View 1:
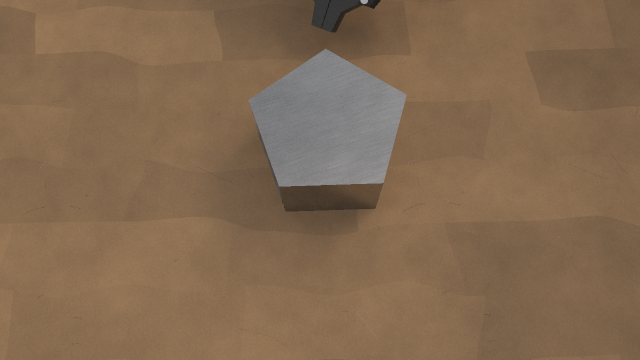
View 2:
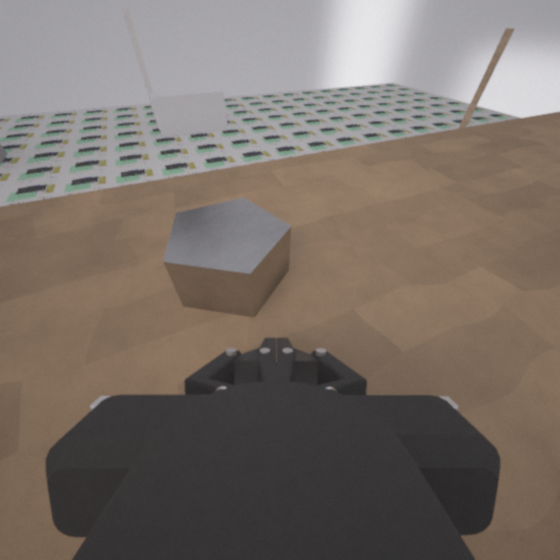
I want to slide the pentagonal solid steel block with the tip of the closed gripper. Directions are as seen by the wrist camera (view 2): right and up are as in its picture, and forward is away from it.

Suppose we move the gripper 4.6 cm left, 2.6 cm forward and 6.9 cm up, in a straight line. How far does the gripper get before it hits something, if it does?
About 3.4 cm
